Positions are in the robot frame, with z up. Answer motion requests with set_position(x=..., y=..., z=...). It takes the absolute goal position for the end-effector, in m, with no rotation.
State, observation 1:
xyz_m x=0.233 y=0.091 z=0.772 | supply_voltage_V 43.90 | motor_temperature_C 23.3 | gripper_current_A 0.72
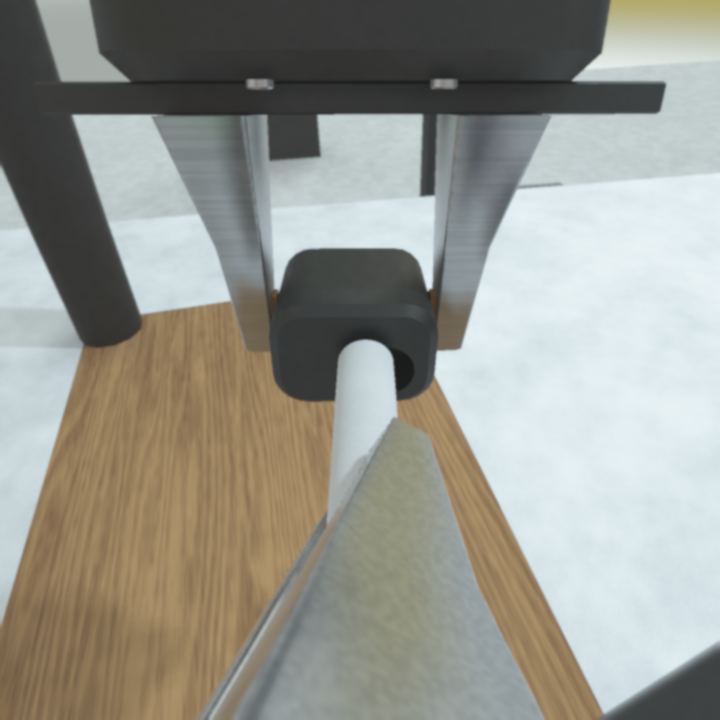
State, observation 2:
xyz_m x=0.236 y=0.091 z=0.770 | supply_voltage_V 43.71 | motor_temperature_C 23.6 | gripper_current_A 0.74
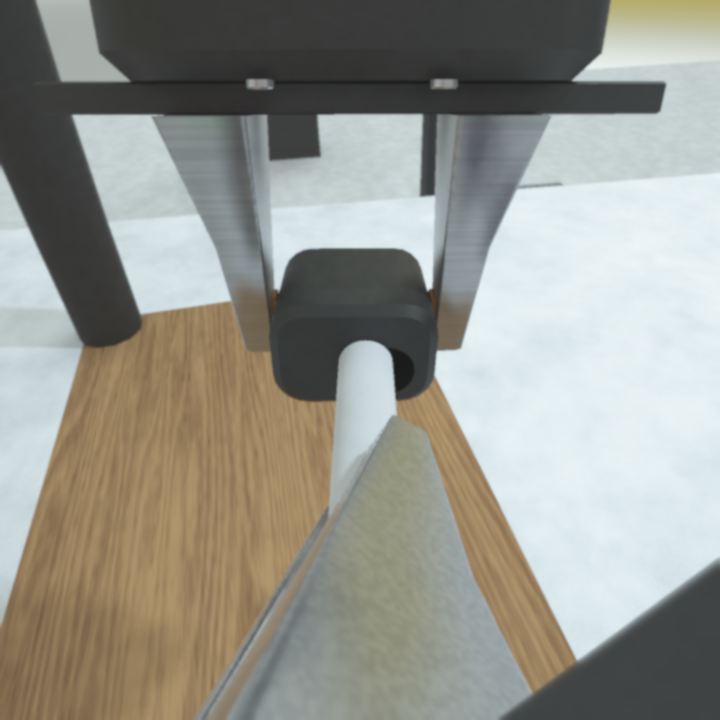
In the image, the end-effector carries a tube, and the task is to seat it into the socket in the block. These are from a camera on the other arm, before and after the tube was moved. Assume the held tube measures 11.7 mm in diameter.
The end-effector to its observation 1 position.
set_position(x=0.233, y=0.091, z=0.772)
